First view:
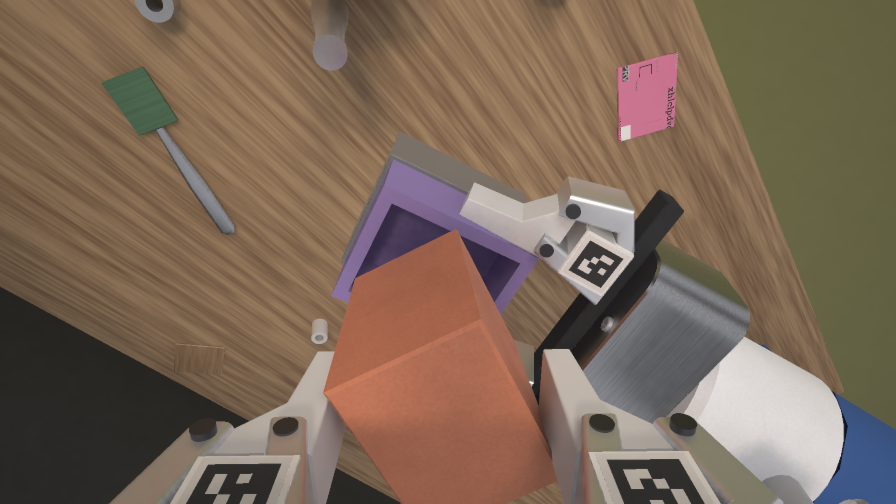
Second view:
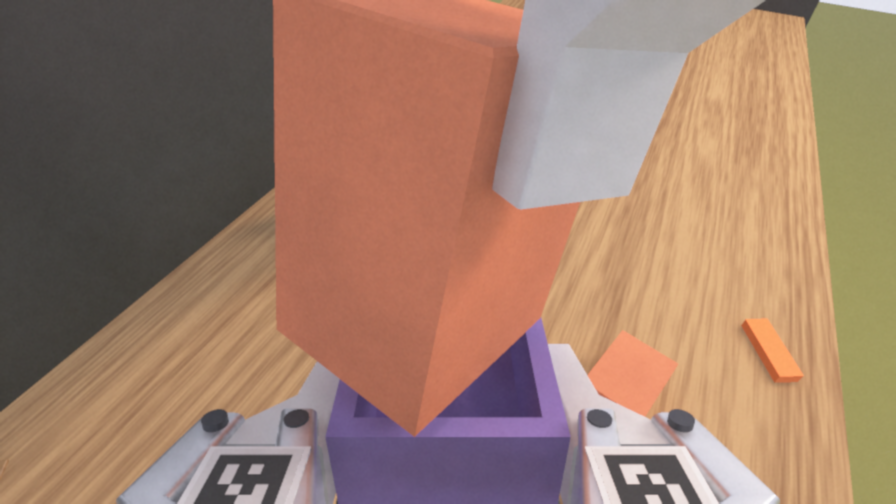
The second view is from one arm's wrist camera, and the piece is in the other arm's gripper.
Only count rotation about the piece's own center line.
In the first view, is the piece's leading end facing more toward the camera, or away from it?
Away
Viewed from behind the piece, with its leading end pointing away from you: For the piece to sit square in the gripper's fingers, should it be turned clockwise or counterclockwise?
Clockwise
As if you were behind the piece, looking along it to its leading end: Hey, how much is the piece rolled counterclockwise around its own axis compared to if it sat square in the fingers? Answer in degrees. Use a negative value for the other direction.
26
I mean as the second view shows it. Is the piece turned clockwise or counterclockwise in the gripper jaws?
Counterclockwise
